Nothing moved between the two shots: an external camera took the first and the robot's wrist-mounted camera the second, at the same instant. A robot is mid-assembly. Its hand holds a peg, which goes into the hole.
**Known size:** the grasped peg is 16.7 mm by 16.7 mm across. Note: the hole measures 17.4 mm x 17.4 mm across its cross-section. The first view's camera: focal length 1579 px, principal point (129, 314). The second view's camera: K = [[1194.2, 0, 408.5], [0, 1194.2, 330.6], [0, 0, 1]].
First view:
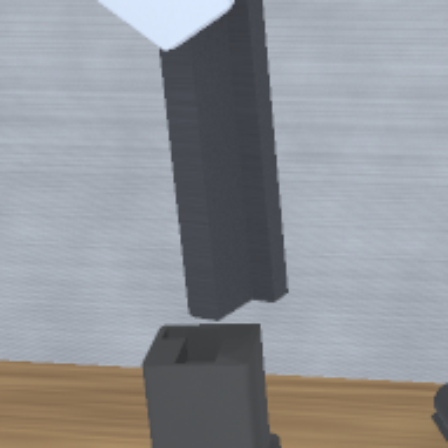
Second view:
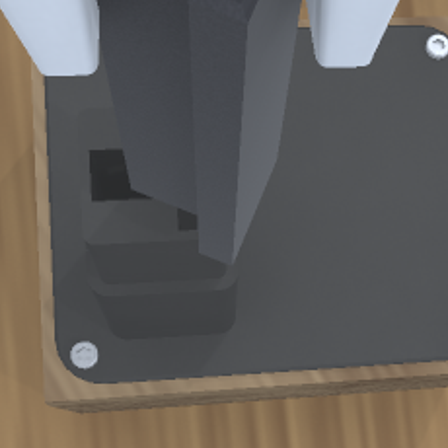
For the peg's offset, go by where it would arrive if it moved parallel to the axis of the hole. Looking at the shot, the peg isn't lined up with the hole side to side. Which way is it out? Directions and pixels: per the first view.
Right
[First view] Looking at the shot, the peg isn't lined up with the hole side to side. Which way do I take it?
Left
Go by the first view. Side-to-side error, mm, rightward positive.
5.8 mm
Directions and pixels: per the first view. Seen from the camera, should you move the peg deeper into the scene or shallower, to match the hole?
Shallower
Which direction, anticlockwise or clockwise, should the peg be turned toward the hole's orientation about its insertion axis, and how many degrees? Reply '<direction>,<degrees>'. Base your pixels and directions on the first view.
anticlockwise,26
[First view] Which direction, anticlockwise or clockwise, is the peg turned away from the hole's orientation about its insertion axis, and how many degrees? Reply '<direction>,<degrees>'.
clockwise,26
